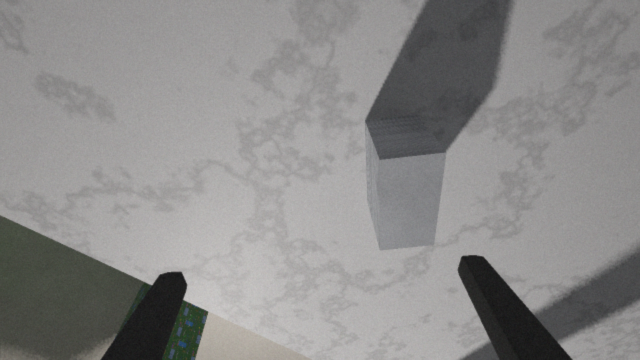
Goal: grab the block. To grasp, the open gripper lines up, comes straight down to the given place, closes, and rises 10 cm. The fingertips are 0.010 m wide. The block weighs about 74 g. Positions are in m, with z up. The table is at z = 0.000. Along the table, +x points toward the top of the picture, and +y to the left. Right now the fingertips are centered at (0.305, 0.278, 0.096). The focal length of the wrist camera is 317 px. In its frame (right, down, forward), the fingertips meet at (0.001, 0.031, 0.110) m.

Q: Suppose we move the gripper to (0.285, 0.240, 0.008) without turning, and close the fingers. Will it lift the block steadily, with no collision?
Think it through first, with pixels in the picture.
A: Open fingertips: (300, 180) and (454, 172)
Their height above the table: 0.008 m
Way in: clear.
The fingers overlap it by 0.037 m from their tips.
Width at the pads: 0.030 m
Once gripped, the pads press on it head-on.
Weight: about 74 g
Center of mass: (399, 181), 0.005 m horizontally from the middle of where it's gripped
The pads can hold that.
Answer: Yes
